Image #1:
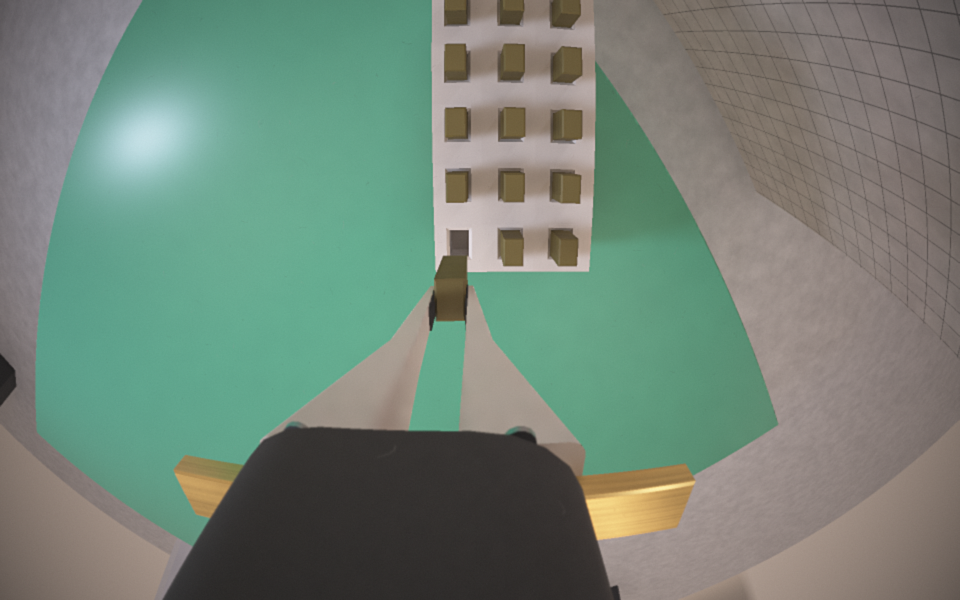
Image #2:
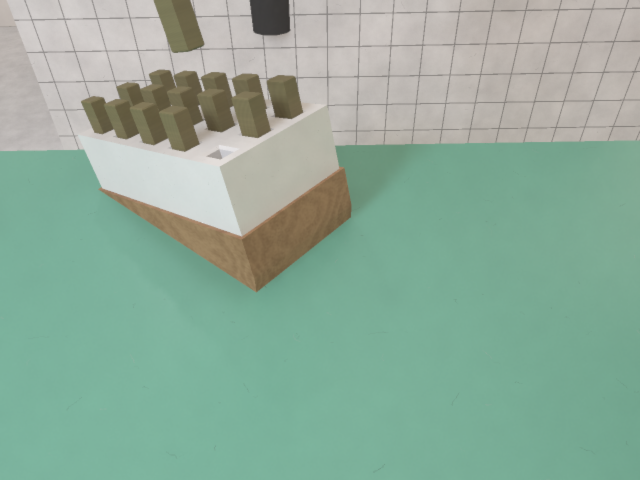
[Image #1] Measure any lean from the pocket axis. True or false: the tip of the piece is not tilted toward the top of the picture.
True
